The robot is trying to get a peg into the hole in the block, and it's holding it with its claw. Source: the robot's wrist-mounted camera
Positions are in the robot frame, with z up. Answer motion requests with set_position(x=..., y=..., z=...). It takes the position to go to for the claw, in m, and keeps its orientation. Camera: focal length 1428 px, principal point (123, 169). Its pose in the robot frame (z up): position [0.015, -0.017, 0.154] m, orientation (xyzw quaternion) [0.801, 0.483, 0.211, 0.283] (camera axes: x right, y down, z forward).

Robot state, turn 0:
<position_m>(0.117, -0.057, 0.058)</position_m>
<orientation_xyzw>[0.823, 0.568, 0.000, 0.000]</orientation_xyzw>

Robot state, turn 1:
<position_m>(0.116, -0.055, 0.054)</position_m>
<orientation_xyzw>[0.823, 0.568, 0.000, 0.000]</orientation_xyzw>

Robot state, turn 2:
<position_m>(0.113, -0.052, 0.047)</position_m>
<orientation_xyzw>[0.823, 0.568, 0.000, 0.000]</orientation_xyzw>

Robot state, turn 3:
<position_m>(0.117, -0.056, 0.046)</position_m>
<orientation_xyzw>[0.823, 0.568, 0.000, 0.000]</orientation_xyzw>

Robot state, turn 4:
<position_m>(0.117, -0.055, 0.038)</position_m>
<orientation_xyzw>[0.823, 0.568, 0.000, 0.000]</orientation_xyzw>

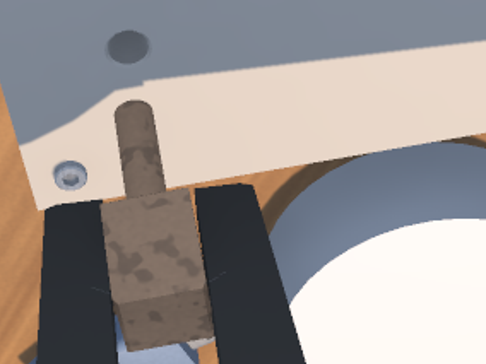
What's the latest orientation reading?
[0.823, 0.568, 0.000, 0.000]
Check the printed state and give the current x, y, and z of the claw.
(0.117, -0.055, 0.038)
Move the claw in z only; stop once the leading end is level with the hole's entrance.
set_position(x=0.117, y=-0.055, z=0.030)
